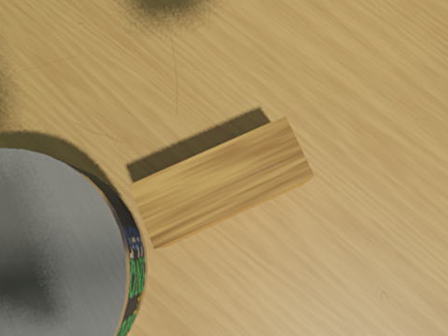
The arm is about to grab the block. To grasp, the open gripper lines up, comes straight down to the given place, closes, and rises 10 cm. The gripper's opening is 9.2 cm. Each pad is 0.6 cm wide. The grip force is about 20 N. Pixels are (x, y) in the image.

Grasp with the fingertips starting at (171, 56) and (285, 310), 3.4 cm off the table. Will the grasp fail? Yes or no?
Yes
